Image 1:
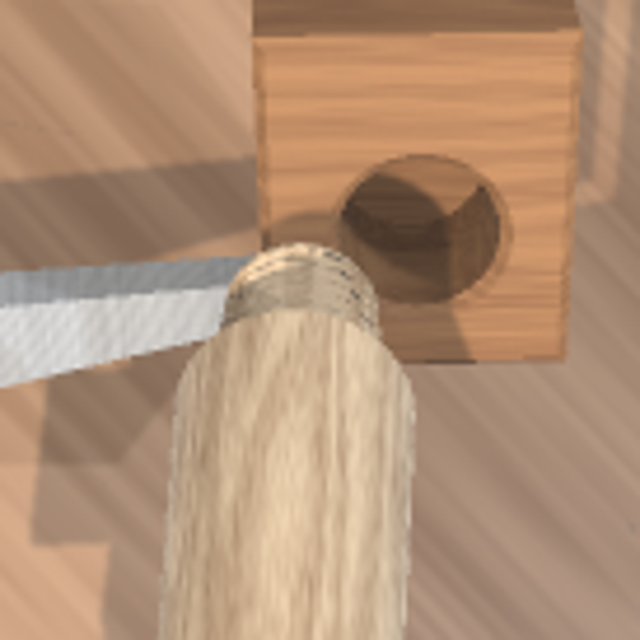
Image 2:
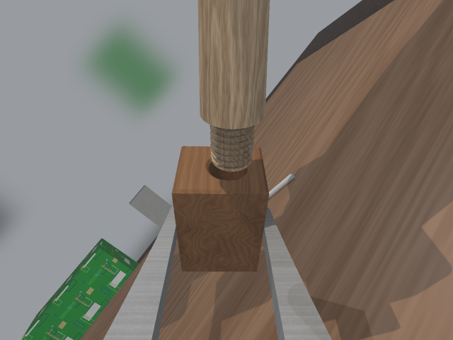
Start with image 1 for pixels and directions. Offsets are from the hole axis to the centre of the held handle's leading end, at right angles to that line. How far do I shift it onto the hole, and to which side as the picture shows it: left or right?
13 mm to the right

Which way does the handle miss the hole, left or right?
left

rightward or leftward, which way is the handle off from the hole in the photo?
leftward
